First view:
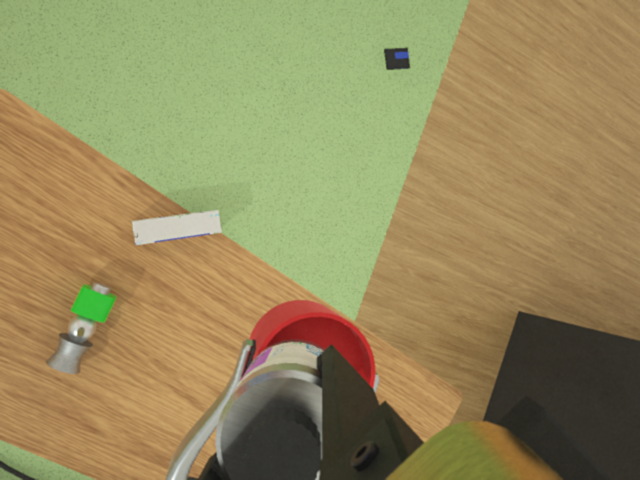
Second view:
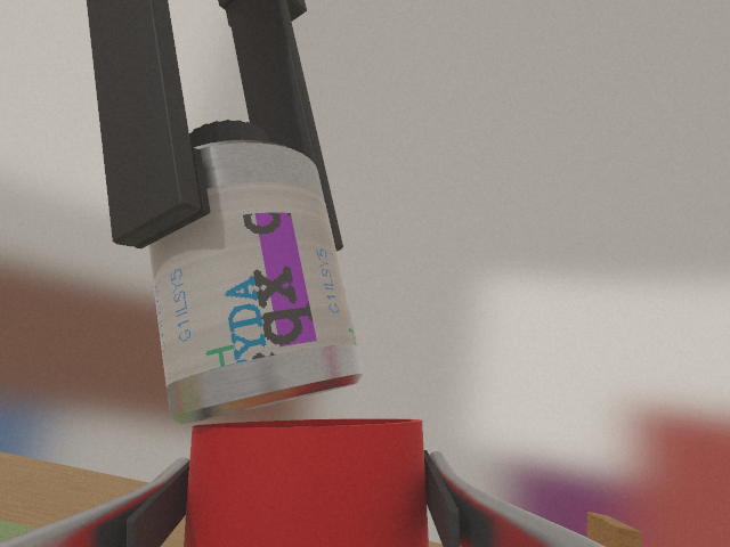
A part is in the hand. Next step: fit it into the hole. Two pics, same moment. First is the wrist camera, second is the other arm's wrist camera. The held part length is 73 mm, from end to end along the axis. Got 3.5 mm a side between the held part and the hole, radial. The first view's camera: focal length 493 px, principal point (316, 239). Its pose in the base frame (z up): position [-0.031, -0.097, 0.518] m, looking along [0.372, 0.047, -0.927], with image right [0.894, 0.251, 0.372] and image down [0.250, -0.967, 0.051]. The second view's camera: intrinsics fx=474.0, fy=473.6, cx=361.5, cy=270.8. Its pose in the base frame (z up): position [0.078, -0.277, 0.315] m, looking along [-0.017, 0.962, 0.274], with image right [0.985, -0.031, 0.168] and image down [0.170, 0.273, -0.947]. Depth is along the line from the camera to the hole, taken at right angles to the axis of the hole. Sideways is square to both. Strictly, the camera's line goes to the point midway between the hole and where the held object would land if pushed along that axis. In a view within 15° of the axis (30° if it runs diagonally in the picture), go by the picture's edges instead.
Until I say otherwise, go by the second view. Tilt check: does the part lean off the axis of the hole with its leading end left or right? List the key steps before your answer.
Leading end at (273, 403)
50 mm back along its center line: (239, 217)
If it were straight, that would be at (278, 215)
The difference has a component of 38.5 px left
At about 3.73 px/mm, that's 38.5 / 3.73 = 10.3 mm
Its tail end leans asin(10.3 / 50) = 12° that way, so its leading end points right
Answer: Right
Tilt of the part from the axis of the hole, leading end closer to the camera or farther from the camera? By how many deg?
0°
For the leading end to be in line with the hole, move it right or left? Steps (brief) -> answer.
Leading end at (273, 403), hole at (310, 422)
Gap along the axis ≈ 4.9 mm
Pushed straight in, it lands at (272, 424)
Its miss has a component of 37.6 px left
Scale that way ≈ 4.0 px/mm
Offset = 37.6 / 4.0 = 9.4 mm
Answer: Right
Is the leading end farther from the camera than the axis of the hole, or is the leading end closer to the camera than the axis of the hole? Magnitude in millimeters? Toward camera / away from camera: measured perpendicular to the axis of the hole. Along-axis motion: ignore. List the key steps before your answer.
The second view: leading end at (273, 403), hole at (310, 422)
The first view: leading end at (295, 390), hole at (315, 374)
Let g be the gap along the axis, d the offset away from the second view's camera, and s the offset to the right in the second view
s ≈ -9.4 mm
In the second view it looks 4.7 mm out along the axis: 1.0 g + 0.03 d = 4.7
In the first view it looks 0.2 mm out along the axis: 0.33 g - 0.69 d + 0.65 s = 0.2
Solving: g = 4.9 mm, d = -6.8 mm
Answer: Closer, 6.8 mm
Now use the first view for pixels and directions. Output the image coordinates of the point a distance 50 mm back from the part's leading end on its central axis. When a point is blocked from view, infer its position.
(287, 431)
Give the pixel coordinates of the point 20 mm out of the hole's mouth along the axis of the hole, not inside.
(324, 387)
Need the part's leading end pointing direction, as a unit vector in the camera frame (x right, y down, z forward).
[0.01, 0.03, 1.00]
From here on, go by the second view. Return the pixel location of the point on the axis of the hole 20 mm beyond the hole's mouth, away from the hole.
(310, 345)
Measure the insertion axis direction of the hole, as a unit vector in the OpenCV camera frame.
[0.02, 0.96, -0.27]
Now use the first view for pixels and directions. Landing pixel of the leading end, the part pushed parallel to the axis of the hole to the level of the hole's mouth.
(293, 387)
